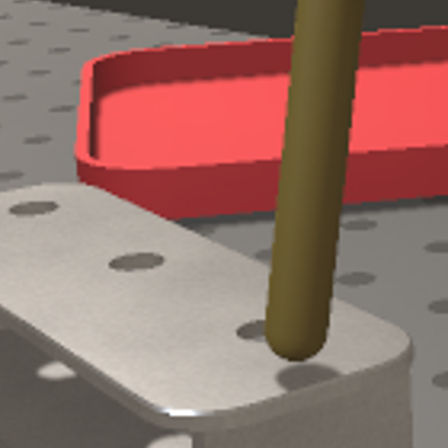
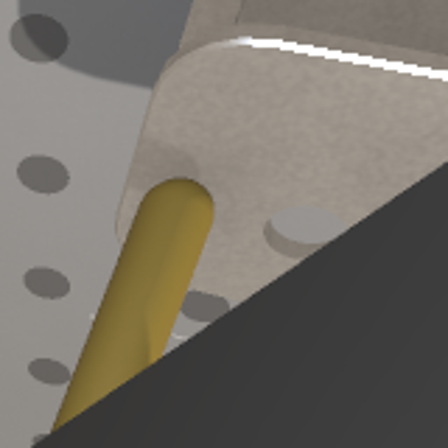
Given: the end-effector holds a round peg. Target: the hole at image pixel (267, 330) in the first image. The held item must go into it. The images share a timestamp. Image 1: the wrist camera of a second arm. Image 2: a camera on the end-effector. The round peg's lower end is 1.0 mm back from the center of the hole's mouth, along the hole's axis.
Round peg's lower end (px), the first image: [293, 359]
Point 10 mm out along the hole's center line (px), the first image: [261, 252]
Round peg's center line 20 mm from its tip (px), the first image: [311, 188]
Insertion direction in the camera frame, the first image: [0.04, 0.94, 0.34]
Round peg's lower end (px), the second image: [186, 184]
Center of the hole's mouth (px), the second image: [305, 233]
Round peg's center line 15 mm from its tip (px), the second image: [136, 314]
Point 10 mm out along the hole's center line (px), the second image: [279, 310]
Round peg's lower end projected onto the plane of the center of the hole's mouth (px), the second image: [189, 177]
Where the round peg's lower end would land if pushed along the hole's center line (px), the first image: [293, 368]

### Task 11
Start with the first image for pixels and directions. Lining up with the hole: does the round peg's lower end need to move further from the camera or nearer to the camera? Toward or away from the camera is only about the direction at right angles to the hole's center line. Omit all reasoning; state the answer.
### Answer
Further

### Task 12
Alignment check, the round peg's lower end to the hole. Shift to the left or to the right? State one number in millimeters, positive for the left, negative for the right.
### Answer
2.7

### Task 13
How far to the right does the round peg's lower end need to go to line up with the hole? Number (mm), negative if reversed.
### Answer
-2.7

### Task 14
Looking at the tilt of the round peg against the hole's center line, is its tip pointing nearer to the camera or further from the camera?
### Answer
Nearer

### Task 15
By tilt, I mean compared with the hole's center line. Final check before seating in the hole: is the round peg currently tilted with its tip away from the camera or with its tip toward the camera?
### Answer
It is tilted with its tip 5° toward the camera.

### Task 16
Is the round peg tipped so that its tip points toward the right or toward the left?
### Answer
Its tip points toward the left.
